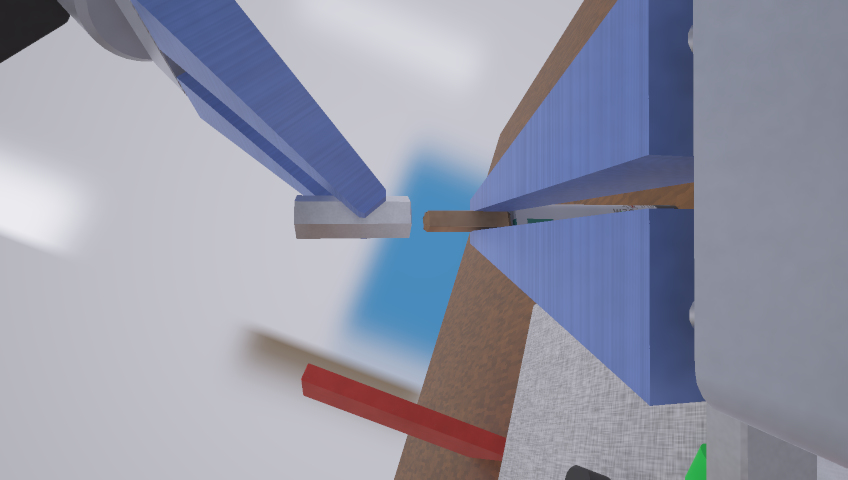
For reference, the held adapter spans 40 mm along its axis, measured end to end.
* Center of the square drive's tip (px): (424, 221)
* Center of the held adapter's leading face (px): (408, 216)
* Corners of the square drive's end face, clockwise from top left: (424, 211), (425, 225), (423, 230), (422, 216)
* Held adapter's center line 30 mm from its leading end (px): (324, 216)
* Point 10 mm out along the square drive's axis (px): (396, 221)
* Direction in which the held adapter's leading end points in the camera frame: [0.98, -0.01, 0.17]
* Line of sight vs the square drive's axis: 80 deg
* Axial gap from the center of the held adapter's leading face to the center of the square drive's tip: 5.1 mm
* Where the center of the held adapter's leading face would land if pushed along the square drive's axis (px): (422, 216)
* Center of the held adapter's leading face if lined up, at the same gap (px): (410, 221)
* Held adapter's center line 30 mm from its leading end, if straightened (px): (324, 216)
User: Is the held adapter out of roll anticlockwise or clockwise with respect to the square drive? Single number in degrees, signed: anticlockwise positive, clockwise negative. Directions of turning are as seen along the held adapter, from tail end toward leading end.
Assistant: 22
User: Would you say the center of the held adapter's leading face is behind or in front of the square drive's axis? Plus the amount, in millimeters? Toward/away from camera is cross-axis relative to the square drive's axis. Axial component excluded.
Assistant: Behind, 3.1 mm
